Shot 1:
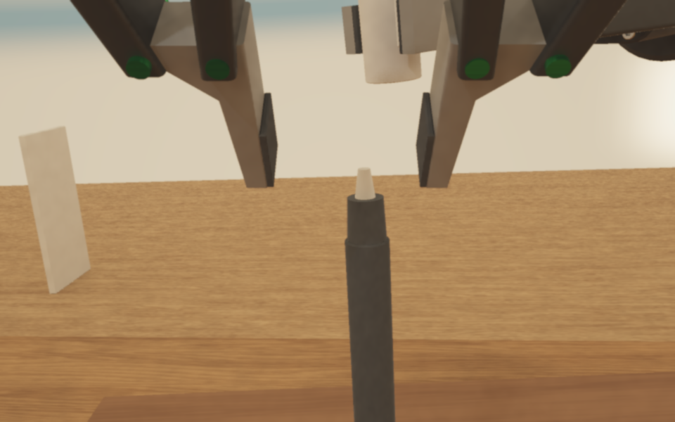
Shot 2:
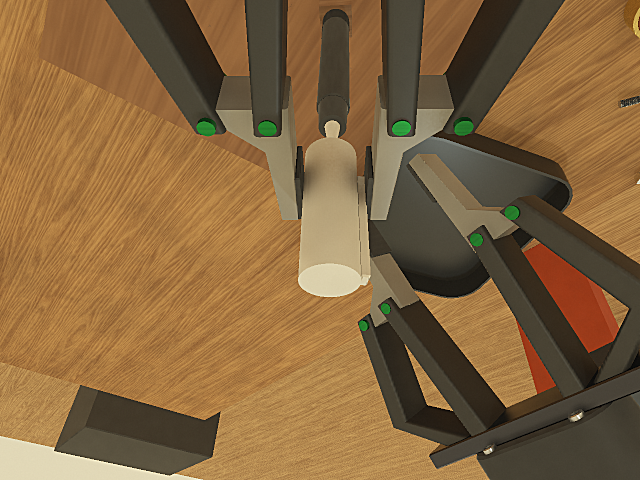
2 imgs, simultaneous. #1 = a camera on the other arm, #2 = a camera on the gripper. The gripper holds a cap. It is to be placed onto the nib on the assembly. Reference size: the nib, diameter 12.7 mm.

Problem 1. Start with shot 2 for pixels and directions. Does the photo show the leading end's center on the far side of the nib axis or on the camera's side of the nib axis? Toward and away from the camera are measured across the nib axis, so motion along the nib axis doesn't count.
camera's side
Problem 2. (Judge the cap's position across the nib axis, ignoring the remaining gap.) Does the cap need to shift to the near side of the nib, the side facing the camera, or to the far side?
far
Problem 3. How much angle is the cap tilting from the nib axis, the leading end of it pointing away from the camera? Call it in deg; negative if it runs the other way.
-4
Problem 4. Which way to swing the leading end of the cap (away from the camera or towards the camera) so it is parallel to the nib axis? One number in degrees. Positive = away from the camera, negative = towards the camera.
+4
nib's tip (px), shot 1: x=364, y=168
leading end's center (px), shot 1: x=393, y=79
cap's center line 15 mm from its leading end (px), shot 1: x=389, y=28
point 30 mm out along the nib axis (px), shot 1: x=359, y=67
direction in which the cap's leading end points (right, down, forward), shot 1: [0.11, 0.94, 0.32]
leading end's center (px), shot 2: x=330, y=156
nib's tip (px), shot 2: x=332, y=140
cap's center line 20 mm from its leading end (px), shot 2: x=330, y=201
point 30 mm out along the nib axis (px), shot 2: x=330, y=192
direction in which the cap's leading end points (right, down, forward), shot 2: [0.01, -0.79, 0.61]
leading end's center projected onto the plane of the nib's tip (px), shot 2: x=332, y=113
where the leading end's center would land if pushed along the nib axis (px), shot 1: x=395, y=162
